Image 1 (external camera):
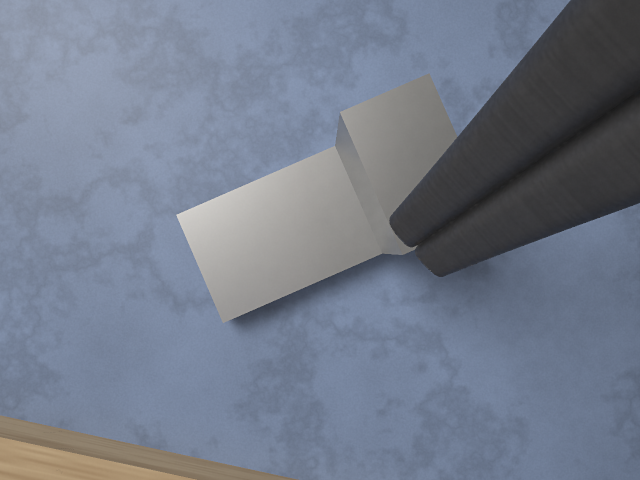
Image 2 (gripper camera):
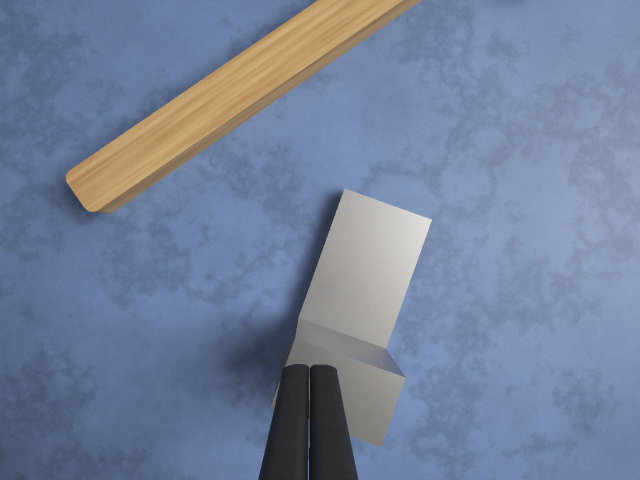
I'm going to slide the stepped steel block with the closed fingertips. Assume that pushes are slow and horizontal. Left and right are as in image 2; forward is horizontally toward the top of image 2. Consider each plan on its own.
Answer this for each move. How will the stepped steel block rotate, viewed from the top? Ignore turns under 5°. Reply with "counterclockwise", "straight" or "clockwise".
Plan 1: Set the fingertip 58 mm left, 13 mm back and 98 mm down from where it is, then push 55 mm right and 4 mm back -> counterclockwise
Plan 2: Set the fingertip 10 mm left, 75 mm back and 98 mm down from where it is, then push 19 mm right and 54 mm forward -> straight
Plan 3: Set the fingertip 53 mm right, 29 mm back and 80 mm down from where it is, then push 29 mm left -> clockwise
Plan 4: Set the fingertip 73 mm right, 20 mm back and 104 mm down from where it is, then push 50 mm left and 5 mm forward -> clockwise
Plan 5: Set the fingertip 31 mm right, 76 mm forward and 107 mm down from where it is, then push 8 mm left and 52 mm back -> straight
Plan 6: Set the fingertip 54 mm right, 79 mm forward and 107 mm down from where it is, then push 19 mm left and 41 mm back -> straight
